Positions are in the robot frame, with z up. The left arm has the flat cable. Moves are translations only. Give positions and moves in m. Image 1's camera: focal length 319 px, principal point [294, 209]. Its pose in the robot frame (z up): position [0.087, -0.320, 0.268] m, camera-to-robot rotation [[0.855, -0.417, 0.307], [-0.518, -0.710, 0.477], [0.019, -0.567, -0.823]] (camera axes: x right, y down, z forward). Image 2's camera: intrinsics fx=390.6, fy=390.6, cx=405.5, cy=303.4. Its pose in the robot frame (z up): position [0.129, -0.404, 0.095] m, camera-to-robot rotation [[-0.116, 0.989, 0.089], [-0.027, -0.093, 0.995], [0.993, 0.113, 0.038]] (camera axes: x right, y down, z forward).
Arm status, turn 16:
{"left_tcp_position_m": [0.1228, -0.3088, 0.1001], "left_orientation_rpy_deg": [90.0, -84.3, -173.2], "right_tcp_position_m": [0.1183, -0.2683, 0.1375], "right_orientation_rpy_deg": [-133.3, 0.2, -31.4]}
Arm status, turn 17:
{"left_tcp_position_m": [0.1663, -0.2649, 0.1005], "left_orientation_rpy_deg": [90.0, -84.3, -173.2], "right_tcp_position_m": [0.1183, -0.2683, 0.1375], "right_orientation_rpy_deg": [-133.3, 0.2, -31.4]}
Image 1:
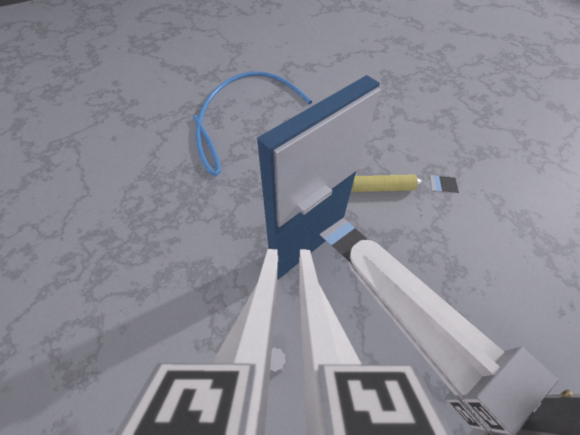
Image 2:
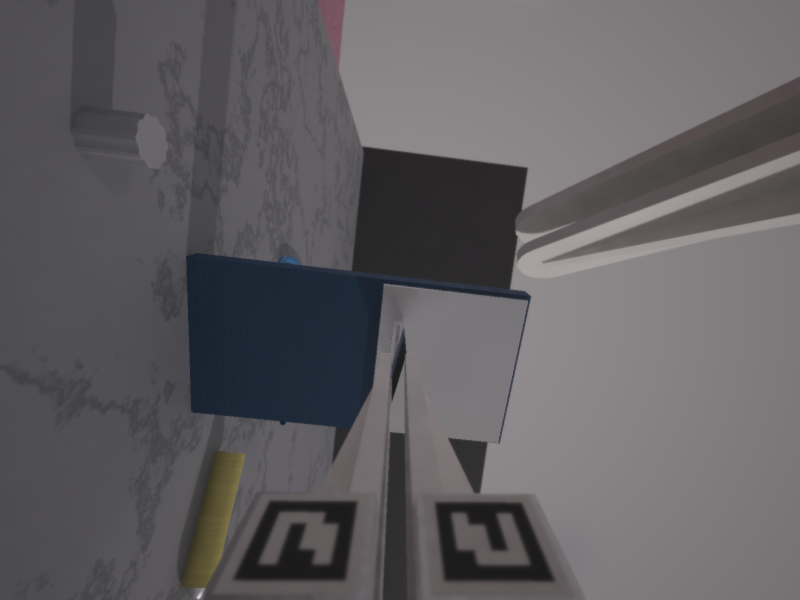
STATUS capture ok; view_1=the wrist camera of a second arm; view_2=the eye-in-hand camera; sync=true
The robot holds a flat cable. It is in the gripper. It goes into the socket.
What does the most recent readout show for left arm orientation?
[90.0, -84.3, -173.2]
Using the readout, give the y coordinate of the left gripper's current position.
-0.2649
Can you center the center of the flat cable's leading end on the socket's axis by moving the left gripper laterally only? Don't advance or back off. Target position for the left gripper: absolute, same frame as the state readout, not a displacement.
[0.1725, -0.2637, 0.1003]
